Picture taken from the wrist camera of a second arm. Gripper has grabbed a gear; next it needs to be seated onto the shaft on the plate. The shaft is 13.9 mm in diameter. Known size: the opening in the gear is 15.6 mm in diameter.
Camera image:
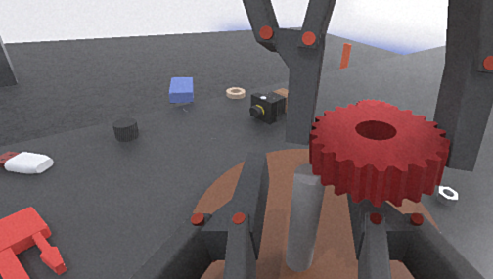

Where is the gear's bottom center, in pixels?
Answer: [372, 160]
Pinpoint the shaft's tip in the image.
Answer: [310, 173]
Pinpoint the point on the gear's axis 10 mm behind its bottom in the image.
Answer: [374, 139]
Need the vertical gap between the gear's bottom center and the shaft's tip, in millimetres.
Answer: 10.4
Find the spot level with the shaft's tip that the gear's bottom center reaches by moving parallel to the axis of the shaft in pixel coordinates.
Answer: [367, 180]
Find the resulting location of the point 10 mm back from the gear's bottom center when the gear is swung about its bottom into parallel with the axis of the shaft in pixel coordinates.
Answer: [378, 139]
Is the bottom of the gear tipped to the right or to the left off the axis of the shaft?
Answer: Right
